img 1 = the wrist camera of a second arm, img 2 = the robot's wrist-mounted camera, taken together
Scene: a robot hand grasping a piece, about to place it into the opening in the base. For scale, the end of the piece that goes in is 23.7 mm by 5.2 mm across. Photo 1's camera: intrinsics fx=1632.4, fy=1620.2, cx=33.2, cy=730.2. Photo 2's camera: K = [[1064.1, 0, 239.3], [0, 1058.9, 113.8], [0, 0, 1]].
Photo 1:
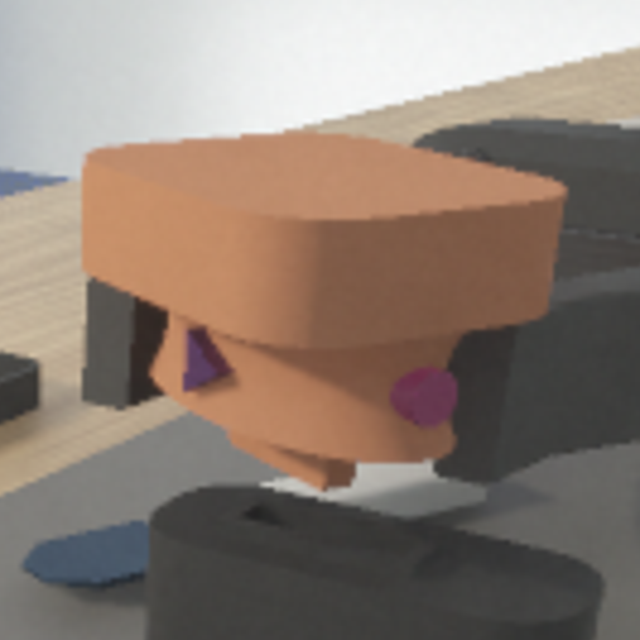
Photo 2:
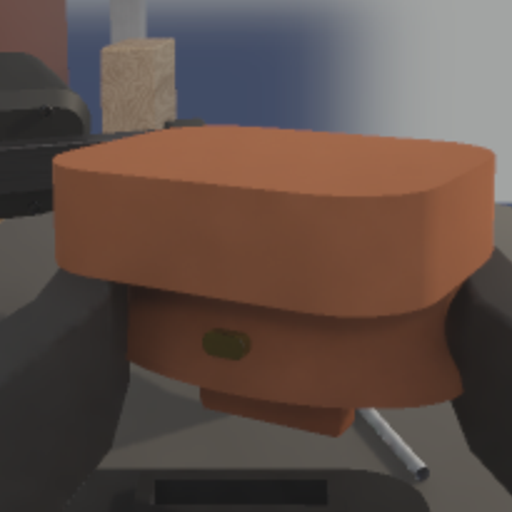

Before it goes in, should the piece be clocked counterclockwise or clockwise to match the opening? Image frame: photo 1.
counterclockwise

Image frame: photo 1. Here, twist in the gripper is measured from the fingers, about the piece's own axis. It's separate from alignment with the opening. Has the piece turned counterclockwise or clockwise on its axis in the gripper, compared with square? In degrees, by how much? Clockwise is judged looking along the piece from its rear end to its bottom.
Clockwise, 28 deg

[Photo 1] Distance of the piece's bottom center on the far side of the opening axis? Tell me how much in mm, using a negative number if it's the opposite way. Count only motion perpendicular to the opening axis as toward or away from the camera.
-2

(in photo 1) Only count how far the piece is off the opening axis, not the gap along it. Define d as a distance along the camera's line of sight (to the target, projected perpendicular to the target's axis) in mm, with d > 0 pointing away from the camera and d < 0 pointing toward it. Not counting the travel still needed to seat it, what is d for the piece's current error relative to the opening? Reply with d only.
-2

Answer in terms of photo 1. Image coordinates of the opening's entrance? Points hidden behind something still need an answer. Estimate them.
[330, 528]

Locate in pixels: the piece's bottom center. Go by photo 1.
[288, 464]

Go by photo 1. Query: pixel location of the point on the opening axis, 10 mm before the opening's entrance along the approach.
[336, 463]

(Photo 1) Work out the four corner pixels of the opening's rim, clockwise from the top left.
[237, 517], [262, 501], [425, 539], [403, 556]

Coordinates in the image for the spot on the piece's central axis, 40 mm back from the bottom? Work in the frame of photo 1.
[312, 175]

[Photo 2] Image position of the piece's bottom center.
[276, 416]

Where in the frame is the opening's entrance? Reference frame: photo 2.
[240, 492]

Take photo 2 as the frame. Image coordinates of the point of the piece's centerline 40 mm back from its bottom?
[275, 158]

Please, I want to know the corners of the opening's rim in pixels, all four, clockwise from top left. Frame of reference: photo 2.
[154, 479], [326, 480], [330, 505], [149, 504]

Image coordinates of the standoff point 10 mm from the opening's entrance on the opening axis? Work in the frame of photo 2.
[239, 428]

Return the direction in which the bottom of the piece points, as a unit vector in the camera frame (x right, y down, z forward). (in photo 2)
[0.00, 0.99, 0.13]

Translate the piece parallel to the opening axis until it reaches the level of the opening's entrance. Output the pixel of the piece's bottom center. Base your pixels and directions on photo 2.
[276, 478]

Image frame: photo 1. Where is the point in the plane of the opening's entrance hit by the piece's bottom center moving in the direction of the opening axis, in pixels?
[283, 529]

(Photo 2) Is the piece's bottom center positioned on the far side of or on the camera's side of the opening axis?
Far side

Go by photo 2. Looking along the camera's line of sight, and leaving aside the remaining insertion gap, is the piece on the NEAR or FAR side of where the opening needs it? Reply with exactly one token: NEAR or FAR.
FAR
